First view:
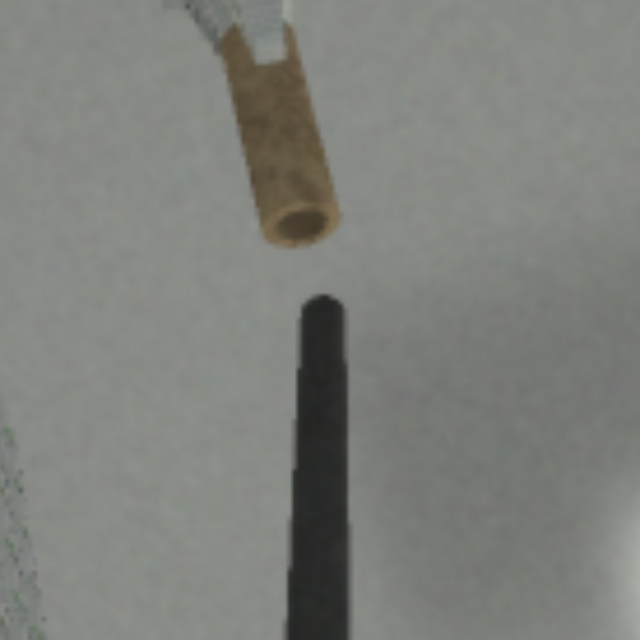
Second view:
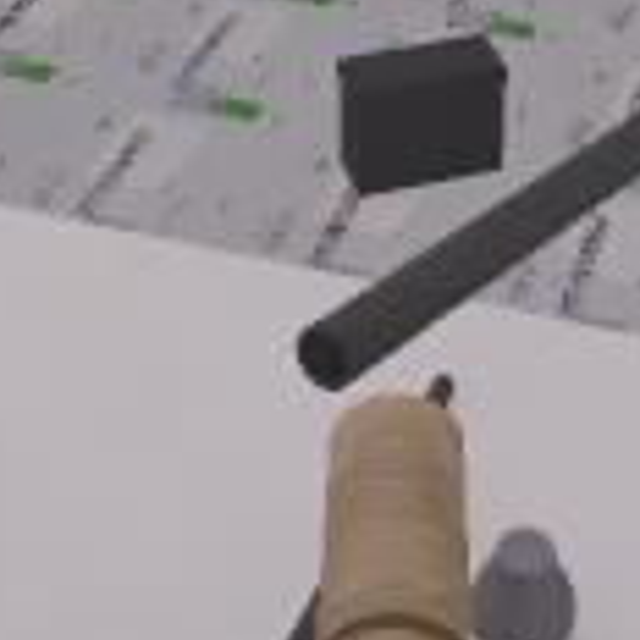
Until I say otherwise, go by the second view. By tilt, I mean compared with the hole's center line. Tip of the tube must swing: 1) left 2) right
2
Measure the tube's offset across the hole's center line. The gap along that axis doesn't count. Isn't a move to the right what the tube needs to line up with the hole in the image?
Yes
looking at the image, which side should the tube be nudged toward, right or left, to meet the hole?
right
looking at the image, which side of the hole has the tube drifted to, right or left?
left
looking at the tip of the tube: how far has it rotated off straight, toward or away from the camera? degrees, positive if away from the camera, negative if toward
-7°
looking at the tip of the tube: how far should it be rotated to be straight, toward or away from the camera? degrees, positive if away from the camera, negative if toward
+7°
